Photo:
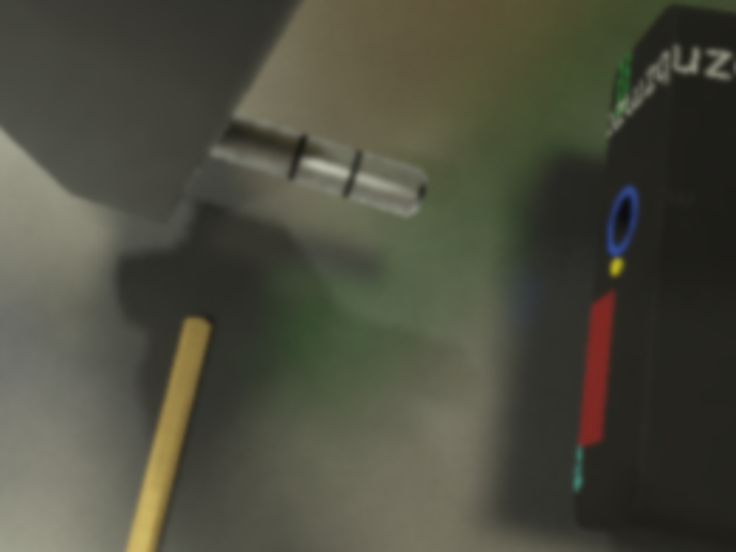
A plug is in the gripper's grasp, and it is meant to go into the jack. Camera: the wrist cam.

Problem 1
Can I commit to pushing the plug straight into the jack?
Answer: No. Tilt the plug's tail end 7 degrees down in the image, pivoting on its tip. Move the plug 1.2 mm up in the image and 3.0 mm closer to the camera. Then push it straight in.
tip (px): (421, 195)
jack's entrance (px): (622, 221)
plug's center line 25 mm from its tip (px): (240, 139)
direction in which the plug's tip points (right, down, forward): [0.95, 0.31, -0.10]
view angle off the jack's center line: 72 degrees
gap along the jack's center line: 24.4 mm
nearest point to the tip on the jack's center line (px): (426, 187)
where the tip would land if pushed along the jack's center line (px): (612, 228)
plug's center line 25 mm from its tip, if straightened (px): (234, 162)
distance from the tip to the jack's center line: 3.2 mm
